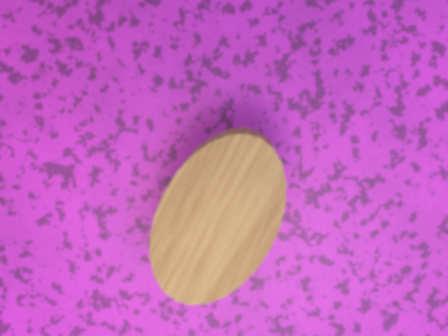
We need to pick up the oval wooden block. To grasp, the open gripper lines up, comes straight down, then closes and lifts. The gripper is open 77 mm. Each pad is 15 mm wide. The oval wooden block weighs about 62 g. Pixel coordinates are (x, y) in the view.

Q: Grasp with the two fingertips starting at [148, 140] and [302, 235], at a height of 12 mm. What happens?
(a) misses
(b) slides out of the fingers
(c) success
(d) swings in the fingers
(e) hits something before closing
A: c
